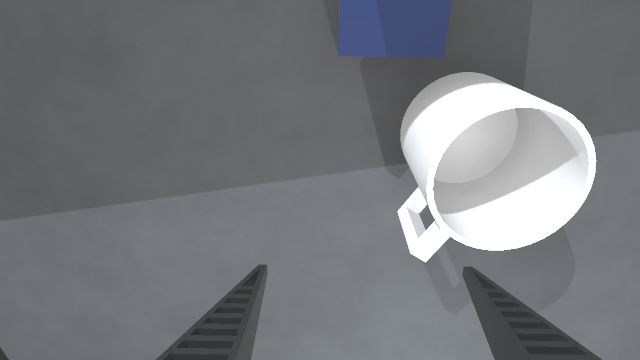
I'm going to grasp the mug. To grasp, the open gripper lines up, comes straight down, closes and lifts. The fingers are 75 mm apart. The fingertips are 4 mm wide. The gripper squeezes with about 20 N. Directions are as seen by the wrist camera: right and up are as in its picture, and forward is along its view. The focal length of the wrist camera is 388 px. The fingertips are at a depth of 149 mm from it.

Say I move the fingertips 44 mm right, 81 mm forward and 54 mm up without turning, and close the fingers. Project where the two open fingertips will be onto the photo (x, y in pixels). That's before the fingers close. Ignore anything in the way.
(359, 147) and (486, 147)

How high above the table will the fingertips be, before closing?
55 mm

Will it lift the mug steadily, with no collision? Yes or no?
Yes
